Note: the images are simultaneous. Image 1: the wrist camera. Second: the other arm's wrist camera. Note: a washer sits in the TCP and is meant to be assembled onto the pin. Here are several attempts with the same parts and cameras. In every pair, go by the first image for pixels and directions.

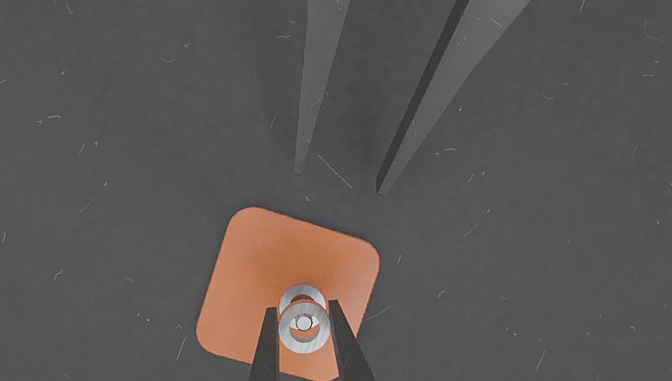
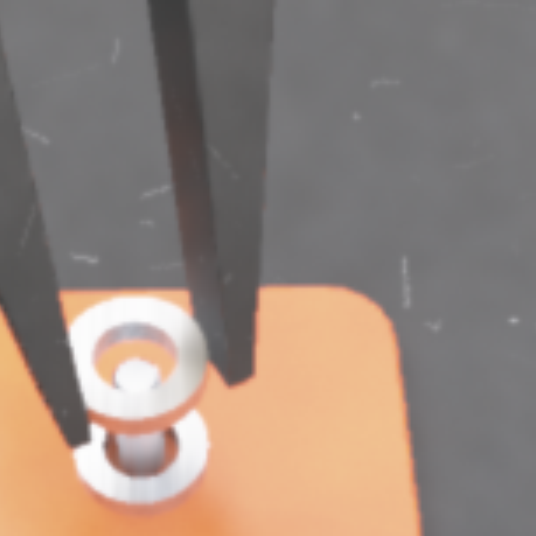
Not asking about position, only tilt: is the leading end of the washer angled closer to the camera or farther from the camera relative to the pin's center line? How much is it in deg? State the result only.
0 deg
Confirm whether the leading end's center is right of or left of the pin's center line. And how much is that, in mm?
0 mm
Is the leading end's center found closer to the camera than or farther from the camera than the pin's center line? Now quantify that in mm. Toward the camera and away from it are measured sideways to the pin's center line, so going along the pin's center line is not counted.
0 mm
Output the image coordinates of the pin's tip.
[304, 323]
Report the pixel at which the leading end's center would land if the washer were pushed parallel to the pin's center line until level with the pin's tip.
[304, 323]
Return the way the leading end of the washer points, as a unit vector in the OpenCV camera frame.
[-0.10, -0.09, 0.99]

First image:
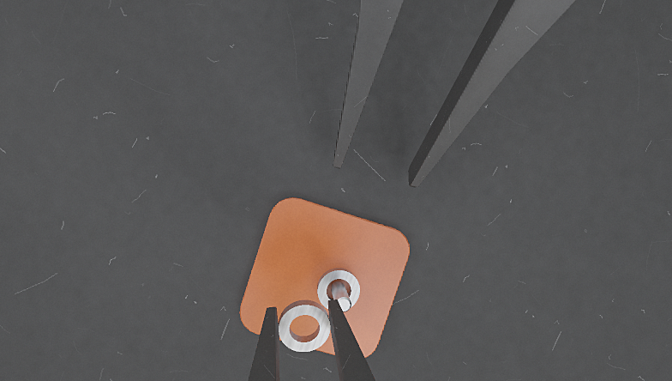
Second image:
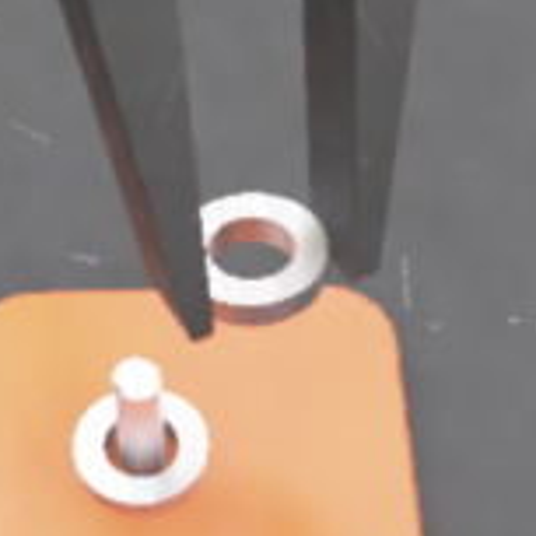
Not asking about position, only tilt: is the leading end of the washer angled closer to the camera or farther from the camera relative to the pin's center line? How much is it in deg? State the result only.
closer, 6 deg
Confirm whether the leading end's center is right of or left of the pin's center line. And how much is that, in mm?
left, 15 mm
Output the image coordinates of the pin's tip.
[343, 305]
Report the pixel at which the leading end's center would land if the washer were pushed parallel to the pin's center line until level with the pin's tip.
[302, 310]
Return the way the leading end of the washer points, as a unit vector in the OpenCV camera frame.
[-0.11, -0.23, 0.97]

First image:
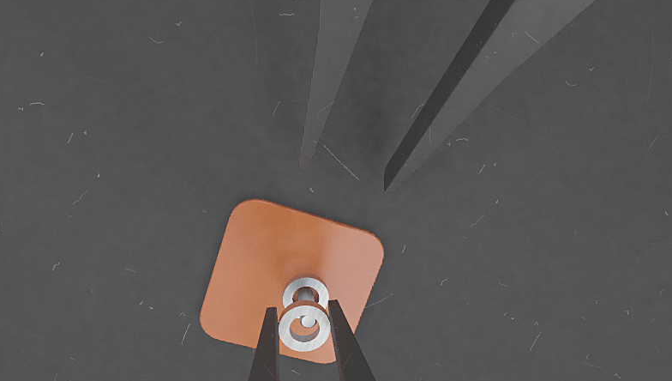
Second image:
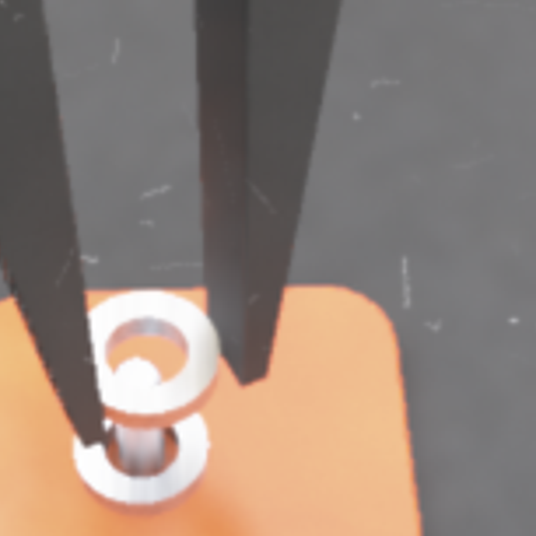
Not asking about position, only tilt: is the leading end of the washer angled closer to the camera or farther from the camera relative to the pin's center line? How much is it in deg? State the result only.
0 deg
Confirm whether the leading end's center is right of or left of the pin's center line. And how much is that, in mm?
left, 2 mm
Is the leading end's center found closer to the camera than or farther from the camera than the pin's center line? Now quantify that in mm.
0 mm
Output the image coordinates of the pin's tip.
[308, 321]
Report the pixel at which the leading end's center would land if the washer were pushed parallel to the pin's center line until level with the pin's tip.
[304, 322]
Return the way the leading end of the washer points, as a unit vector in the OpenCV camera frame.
[-0.10, -0.26, 0.96]

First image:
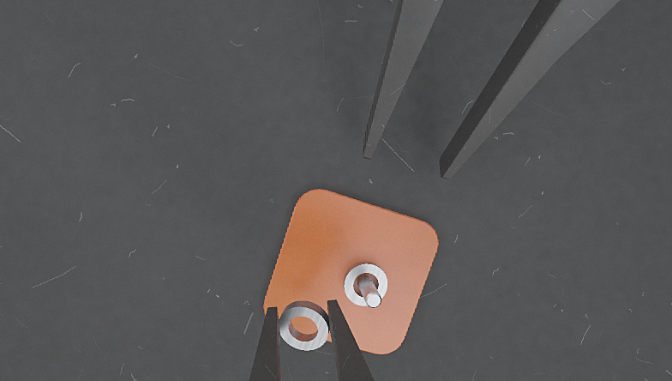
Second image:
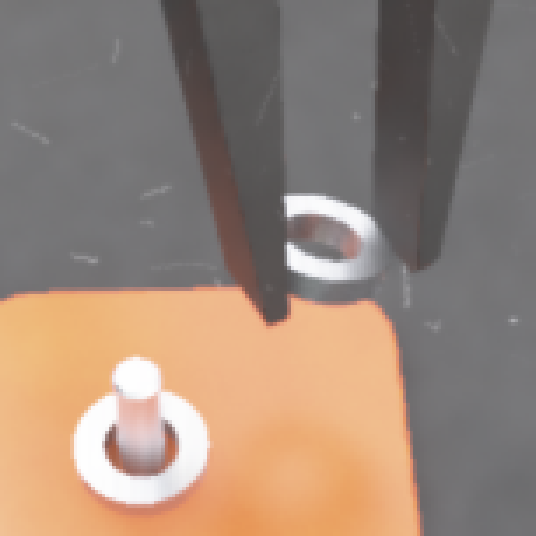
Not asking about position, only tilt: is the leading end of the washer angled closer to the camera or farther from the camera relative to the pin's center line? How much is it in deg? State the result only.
closer, 7 deg
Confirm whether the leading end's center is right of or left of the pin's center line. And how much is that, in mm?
left, 26 mm
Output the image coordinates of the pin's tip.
[373, 300]
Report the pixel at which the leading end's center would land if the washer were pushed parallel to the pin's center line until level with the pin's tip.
[305, 314]
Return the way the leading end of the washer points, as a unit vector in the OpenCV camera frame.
[0.17, -0.34, 0.92]
